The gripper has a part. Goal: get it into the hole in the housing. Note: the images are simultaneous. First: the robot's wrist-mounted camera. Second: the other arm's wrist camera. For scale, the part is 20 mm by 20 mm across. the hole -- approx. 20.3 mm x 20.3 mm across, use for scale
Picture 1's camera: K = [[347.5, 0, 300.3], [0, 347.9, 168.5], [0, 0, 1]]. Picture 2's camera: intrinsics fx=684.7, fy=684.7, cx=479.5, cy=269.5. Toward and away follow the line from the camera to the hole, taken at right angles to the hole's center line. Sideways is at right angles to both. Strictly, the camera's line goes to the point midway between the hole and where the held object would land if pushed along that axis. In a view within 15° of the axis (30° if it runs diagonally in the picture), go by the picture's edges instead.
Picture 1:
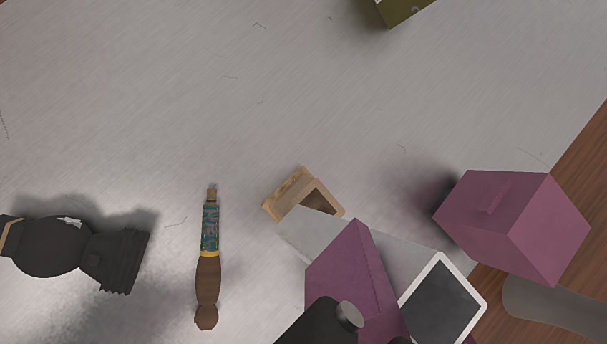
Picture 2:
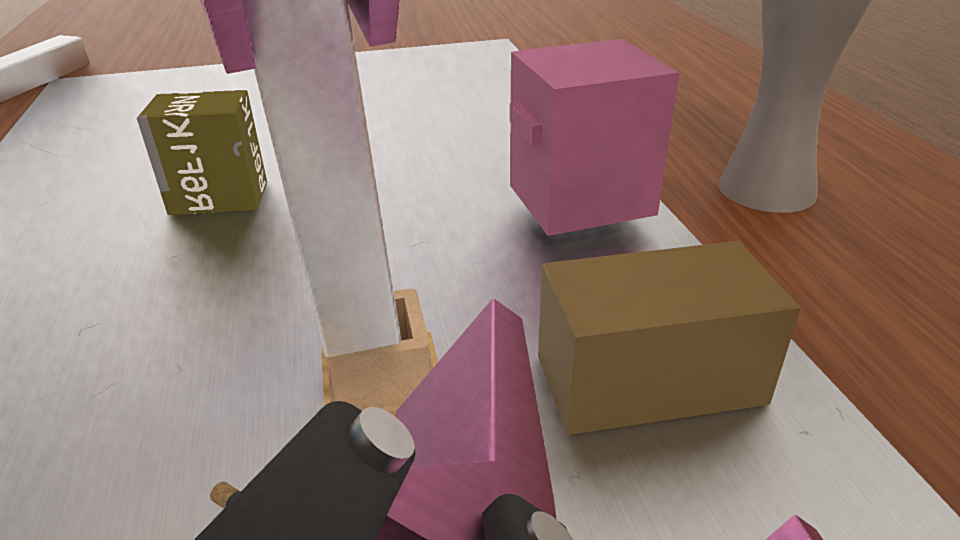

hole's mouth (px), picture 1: (314, 211)
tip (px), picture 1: (297, 229)
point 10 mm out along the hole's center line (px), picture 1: (320, 214)
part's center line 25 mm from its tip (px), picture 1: (312, 237)
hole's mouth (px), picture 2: (374, 322)
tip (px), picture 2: (360, 326)
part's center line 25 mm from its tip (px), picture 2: (344, 249)
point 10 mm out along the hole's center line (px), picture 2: (371, 295)
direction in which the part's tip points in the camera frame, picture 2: [0.05, 0.82, 0.58]
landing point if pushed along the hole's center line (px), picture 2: (364, 358)
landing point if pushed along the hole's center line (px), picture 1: (291, 225)

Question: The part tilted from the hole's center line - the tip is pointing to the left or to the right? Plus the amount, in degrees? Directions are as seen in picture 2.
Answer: 2° right

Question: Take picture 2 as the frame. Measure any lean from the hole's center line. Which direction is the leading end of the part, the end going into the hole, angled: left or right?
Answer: right

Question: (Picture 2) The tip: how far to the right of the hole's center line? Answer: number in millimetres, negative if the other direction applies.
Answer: -4.3

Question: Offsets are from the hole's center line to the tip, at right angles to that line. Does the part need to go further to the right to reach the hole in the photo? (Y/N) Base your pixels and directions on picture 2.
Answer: Y

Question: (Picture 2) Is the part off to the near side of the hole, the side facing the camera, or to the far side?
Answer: near

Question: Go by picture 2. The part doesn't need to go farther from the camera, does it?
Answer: Yes, it does.

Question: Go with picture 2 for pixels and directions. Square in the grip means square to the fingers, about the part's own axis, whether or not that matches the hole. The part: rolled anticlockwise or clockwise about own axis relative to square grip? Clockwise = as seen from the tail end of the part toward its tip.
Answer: clockwise

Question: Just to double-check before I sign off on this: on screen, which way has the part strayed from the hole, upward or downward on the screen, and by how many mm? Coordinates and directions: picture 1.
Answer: Downward, 12.9 mm

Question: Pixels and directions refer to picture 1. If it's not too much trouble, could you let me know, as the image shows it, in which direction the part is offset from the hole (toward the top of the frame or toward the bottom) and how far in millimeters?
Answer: Toward the bottom of the frame, 12.9 mm
